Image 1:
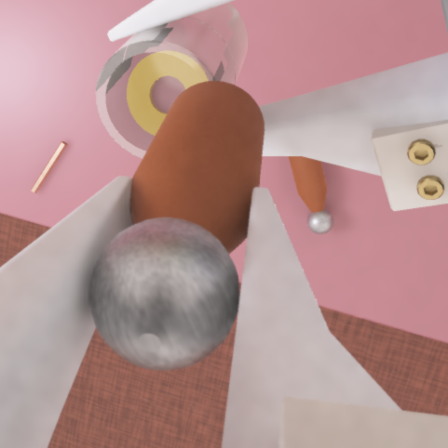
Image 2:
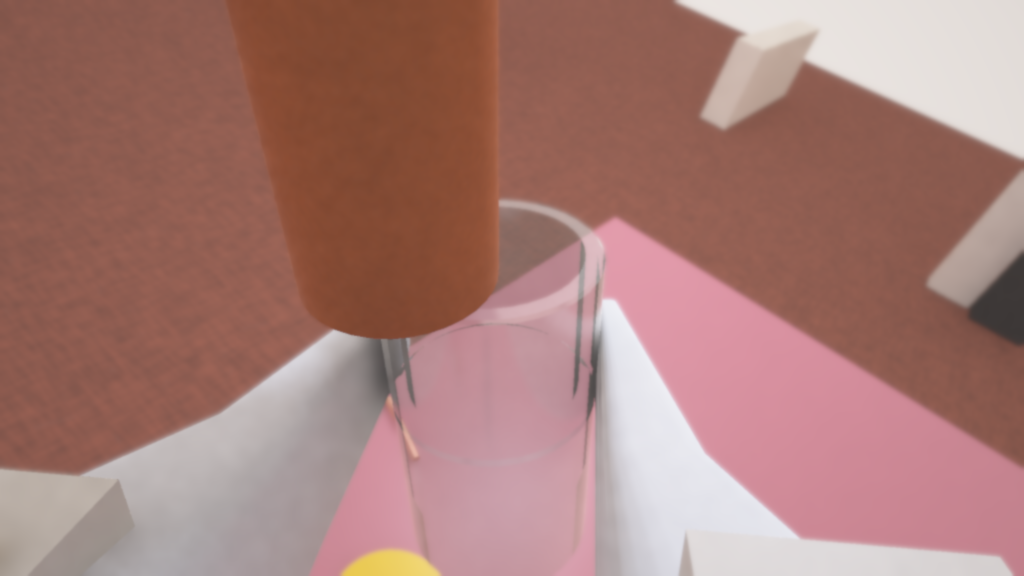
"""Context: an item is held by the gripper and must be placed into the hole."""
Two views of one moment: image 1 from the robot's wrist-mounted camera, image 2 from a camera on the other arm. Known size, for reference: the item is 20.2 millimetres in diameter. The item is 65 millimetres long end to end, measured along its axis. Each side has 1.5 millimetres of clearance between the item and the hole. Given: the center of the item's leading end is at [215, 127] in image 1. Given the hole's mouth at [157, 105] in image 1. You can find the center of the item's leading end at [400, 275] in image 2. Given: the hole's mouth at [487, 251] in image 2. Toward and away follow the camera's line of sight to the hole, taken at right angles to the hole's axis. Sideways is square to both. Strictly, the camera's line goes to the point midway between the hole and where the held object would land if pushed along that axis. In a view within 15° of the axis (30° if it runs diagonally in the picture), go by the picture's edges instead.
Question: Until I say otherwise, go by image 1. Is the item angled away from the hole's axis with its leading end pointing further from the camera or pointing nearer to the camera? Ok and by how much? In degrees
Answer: further, 4°

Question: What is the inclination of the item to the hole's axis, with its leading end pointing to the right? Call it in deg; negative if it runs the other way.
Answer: -1

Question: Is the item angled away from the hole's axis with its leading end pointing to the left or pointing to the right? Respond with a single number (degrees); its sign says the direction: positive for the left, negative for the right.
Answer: +1

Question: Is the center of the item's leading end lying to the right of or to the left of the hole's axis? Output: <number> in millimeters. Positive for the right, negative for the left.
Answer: +12.8

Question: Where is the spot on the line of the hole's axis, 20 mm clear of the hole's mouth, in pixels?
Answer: [131, 145]

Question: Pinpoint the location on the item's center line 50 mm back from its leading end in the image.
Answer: [174, 262]

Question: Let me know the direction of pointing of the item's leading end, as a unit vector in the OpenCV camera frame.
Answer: [0.14, -0.43, 0.89]

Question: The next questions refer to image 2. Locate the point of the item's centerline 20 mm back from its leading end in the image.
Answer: [376, 82]

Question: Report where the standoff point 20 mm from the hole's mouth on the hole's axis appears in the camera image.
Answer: [480, 80]

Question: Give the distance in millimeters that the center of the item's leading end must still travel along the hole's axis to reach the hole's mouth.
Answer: 3.3 mm

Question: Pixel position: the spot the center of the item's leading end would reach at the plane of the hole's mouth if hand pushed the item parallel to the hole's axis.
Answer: [403, 301]

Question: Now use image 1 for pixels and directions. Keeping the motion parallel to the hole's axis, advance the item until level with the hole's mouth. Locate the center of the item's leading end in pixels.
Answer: [218, 121]

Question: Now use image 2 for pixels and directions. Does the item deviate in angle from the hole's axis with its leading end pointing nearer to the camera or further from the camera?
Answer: further

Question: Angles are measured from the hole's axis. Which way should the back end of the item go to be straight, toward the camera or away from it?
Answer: Away from the camera, by 4°.
